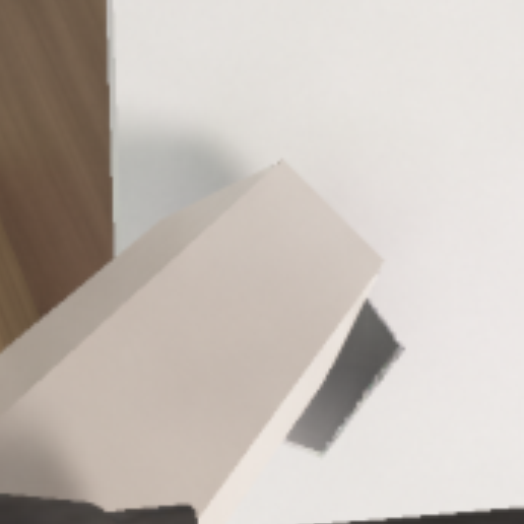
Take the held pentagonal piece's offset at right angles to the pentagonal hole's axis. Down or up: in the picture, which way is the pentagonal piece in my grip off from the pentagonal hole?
up
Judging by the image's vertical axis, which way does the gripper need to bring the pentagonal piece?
Down
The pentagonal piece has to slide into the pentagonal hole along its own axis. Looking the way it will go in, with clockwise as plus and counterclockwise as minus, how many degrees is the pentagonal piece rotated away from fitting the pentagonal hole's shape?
-9°
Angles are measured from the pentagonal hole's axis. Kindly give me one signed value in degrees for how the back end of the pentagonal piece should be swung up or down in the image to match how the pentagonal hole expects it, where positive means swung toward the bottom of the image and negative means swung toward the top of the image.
-2°
